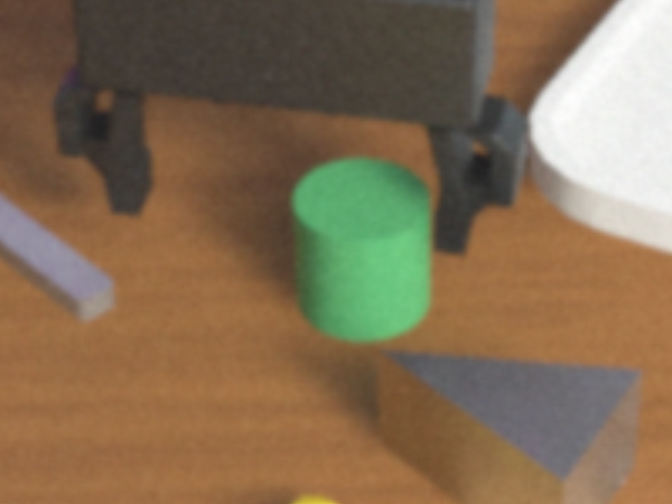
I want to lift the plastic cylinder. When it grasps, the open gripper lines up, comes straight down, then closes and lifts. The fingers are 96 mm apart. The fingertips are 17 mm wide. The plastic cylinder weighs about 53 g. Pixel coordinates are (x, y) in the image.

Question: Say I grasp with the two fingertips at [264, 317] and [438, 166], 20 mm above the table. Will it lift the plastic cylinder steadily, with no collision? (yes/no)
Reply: yes
